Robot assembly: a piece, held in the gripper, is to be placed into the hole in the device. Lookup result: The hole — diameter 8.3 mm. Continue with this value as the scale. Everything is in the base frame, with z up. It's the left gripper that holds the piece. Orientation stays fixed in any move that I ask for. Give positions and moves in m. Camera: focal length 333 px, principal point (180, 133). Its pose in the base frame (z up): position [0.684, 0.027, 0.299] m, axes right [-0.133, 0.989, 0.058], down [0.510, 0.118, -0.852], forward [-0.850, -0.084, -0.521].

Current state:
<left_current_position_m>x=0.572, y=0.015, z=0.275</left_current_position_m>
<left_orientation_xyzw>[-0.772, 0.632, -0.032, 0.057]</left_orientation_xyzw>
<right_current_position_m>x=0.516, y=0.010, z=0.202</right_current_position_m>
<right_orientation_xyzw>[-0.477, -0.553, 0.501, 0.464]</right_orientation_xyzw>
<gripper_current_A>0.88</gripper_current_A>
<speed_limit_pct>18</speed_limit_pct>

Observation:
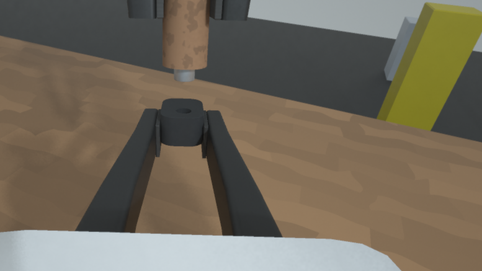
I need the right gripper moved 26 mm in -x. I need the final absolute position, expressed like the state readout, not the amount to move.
x=0.490, y=0.010, z=0.202
